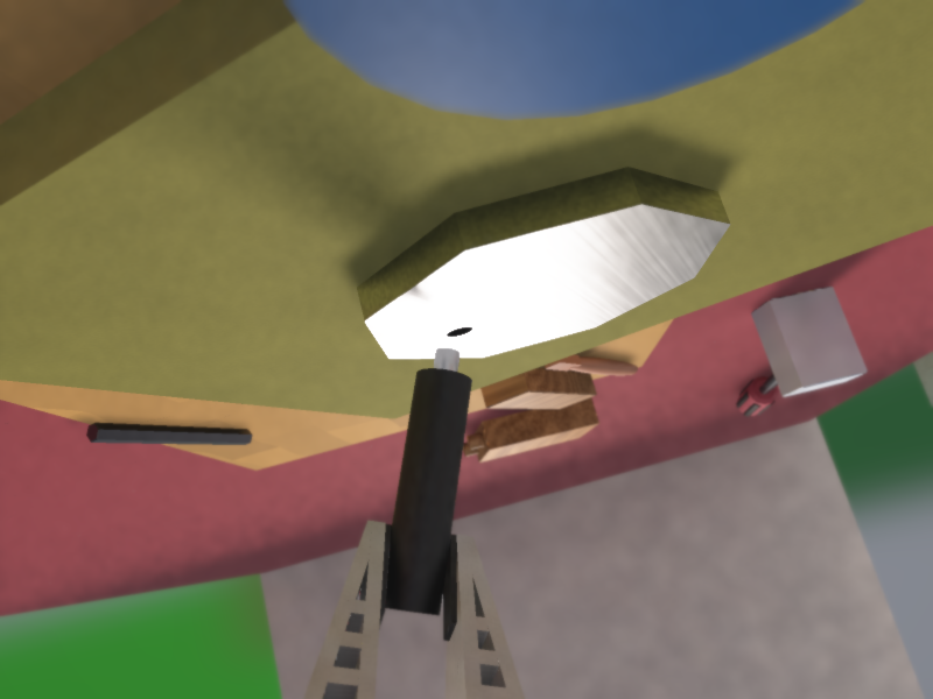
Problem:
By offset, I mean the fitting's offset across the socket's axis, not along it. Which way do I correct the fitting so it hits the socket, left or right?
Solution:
right
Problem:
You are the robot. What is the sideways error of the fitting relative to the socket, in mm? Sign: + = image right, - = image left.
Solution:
-4 mm
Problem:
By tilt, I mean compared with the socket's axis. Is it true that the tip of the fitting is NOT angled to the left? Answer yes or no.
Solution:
yes
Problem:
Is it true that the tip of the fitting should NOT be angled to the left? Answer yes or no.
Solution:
no
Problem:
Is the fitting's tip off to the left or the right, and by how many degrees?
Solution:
The right, 22°
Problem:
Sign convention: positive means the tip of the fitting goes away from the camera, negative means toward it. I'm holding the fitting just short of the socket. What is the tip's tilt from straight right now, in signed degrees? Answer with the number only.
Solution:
5
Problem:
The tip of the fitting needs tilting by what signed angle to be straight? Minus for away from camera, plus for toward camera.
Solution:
+5°
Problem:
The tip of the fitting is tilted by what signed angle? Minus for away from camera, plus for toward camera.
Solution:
-5°
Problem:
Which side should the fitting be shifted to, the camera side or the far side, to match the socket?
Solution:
The far side, 13 mm.
